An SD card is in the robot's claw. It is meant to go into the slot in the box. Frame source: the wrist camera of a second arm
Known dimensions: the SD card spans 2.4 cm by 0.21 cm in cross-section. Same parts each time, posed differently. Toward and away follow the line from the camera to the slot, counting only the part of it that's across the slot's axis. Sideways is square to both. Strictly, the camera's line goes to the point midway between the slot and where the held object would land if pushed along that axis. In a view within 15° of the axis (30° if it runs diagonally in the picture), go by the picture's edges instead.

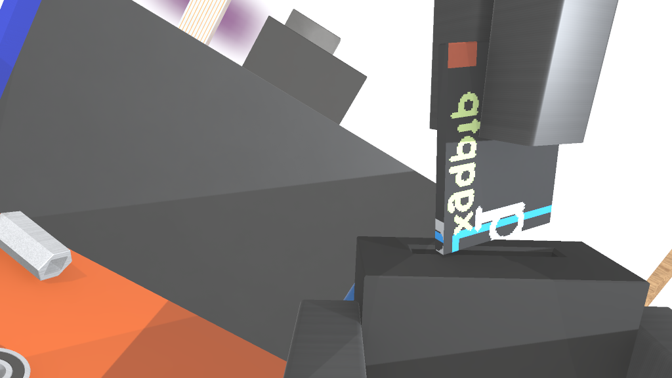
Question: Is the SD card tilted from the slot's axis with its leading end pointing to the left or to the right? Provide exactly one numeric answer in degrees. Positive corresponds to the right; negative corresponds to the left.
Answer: 3

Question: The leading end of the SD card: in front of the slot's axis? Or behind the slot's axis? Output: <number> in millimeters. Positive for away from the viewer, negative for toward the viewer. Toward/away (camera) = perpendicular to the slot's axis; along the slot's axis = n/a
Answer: 2.8

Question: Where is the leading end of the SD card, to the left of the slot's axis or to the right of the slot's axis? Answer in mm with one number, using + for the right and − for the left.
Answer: 1.2
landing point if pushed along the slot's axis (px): [493, 246]
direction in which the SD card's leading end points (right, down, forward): [0.06, 0.95, 0.32]

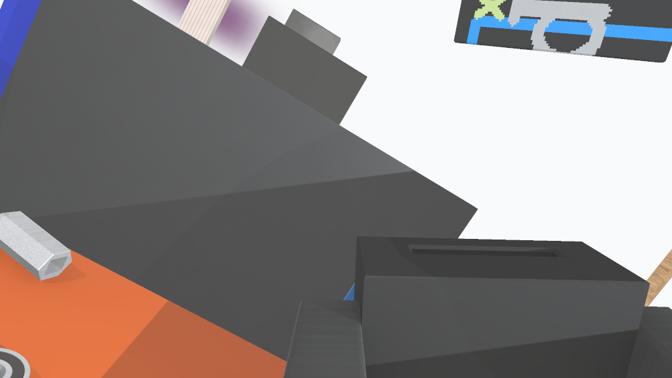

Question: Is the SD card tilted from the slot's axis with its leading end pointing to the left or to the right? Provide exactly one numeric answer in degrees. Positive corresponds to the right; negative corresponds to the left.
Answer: -6

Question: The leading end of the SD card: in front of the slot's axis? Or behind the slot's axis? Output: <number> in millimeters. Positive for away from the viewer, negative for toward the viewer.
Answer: -7.4

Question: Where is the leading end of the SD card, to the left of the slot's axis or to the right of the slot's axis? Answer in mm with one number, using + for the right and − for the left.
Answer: 4.6
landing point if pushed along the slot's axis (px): [513, 274]
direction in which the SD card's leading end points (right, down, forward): [-0.10, 0.93, 0.36]

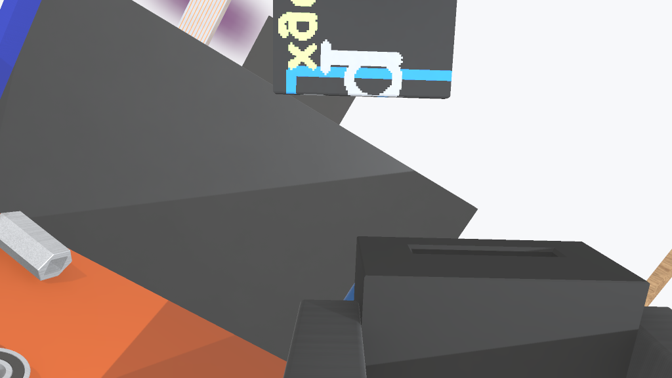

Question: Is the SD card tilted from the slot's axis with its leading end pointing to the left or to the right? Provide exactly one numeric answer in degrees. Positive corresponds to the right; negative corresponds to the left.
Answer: 2

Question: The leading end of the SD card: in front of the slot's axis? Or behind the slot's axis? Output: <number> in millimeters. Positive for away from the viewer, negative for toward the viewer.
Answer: -11.7

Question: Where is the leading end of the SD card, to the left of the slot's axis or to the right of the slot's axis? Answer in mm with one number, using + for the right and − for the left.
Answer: -20.4
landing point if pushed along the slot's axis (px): [353, 262]
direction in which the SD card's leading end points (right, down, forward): [-0.03, 0.99, 0.16]

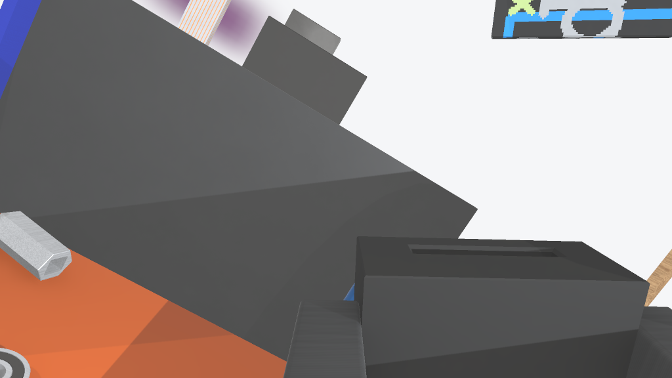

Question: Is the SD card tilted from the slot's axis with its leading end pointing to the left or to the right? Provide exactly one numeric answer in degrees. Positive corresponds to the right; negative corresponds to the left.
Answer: 0

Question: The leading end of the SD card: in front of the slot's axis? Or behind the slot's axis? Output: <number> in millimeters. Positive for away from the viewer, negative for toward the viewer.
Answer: 5.2

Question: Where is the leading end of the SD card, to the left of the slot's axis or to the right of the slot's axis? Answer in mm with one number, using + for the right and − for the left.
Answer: 8.2
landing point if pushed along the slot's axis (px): [539, 249]
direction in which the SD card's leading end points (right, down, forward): [-0.04, 0.97, 0.25]

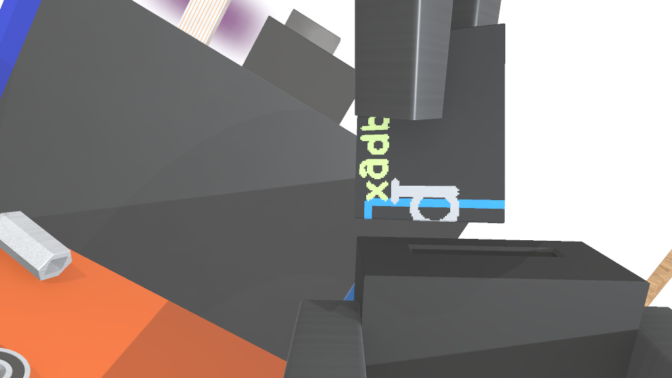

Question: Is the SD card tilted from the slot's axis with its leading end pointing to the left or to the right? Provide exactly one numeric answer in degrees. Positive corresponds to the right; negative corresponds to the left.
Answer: 6

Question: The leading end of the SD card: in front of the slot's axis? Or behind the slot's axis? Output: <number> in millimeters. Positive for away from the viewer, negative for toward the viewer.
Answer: -3.6

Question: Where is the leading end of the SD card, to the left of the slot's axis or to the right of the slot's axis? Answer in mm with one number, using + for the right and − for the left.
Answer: -10.0
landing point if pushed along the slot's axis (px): [423, 249]
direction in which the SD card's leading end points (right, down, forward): [-0.03, 1.00, -0.07]

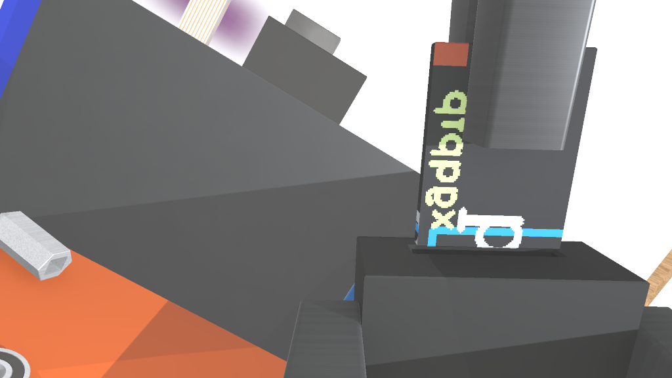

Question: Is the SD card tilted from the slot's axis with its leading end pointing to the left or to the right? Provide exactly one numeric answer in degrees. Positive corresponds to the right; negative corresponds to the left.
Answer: 0

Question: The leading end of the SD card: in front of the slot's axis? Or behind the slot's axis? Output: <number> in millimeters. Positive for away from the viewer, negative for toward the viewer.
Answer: 0.0

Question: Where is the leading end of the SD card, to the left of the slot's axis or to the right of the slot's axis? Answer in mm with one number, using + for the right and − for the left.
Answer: 0.0
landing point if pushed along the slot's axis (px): [485, 250]
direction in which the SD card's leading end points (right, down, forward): [-0.03, 0.97, 0.25]

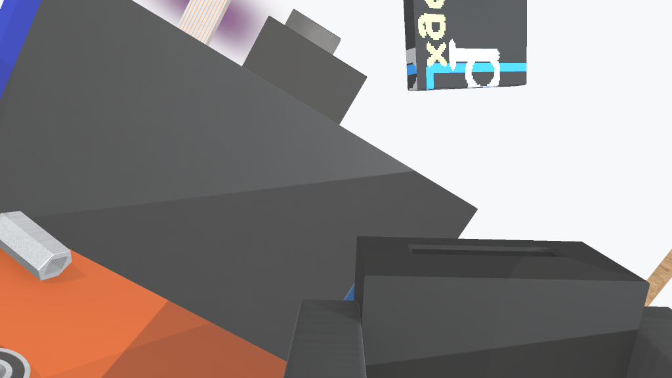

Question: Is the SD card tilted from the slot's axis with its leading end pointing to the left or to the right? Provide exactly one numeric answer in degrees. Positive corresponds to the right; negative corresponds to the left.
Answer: 8

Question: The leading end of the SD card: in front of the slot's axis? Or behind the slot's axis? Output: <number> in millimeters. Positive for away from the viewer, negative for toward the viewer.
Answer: 0.3

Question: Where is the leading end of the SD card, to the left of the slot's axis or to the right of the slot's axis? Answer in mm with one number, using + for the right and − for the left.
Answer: -5.2
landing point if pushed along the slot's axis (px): [453, 244]
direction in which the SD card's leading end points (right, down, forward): [0.08, 0.98, 0.17]

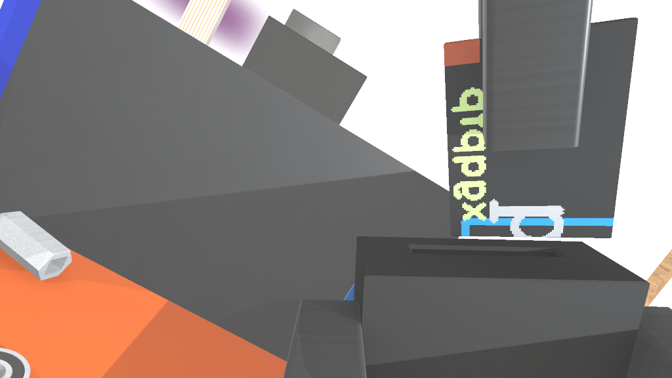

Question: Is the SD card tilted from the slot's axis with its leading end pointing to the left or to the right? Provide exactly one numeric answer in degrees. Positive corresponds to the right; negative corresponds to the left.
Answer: 6

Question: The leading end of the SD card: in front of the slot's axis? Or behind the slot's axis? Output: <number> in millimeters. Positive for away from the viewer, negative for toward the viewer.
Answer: 2.7

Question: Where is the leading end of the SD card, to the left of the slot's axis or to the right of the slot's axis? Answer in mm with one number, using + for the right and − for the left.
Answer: 5.7
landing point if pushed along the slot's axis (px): [522, 251]
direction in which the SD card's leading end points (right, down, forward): [0.14, 0.93, 0.35]
